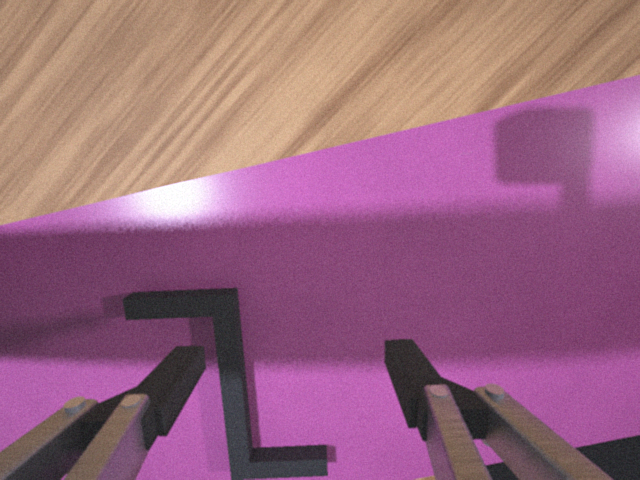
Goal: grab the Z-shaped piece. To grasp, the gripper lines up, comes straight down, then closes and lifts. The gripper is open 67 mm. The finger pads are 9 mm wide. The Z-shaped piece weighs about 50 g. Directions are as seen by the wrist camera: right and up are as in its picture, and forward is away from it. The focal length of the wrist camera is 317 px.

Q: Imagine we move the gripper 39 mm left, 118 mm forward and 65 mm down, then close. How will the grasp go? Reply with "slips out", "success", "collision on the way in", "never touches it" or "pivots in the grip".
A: success

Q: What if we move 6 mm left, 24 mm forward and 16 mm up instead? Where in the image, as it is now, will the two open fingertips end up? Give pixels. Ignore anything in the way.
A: (211, 301) and (360, 296)

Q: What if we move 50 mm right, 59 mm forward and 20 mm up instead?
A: (332, 282) and (451, 278)
